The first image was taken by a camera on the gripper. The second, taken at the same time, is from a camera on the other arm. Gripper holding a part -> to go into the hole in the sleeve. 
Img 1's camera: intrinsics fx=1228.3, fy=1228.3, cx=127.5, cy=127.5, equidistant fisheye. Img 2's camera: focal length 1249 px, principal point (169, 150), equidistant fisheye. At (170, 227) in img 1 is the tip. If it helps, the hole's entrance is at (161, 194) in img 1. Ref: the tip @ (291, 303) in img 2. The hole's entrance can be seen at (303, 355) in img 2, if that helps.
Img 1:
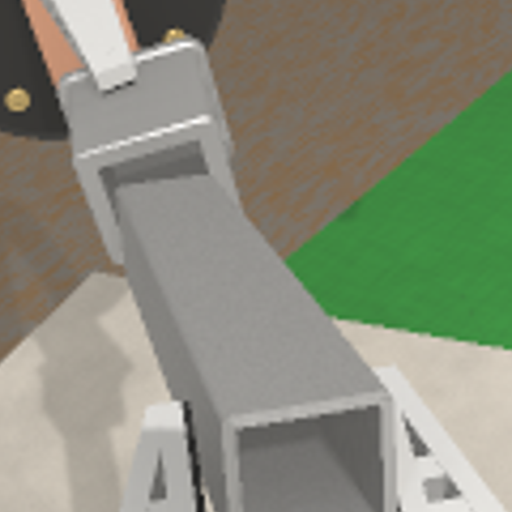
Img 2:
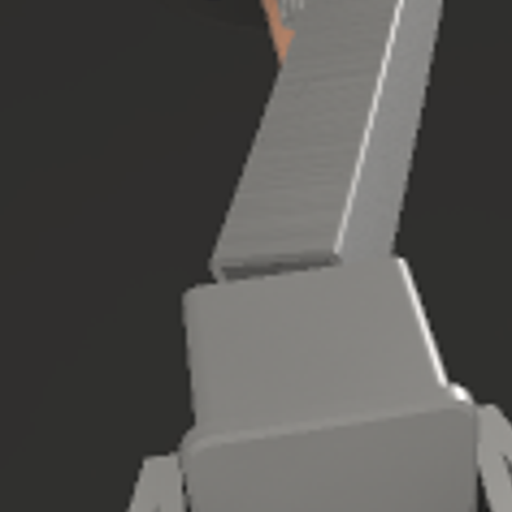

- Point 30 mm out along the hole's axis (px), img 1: (186, 320)
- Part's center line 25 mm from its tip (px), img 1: (197, 276)
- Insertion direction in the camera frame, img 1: [-0.09, -0.53, 0.84]
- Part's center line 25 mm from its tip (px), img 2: (333, 159)
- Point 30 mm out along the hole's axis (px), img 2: (269, 201)
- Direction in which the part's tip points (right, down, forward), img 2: [-0.28, 0.63, -0.72]
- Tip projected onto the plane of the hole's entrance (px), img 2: (302, 353)
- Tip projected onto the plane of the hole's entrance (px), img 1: (163, 194)

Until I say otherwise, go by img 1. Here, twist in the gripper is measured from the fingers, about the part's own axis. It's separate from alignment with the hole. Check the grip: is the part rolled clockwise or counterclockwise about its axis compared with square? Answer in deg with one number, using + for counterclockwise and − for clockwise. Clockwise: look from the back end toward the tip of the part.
-3

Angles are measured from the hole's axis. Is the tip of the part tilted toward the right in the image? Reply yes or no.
no

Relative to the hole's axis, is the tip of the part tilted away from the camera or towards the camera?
Away

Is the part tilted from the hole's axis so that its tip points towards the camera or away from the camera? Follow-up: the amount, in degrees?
21° away

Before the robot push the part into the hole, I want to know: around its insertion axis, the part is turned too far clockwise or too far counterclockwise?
Too far clockwise

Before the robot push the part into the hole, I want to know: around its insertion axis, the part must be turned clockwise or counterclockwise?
Counterclockwise
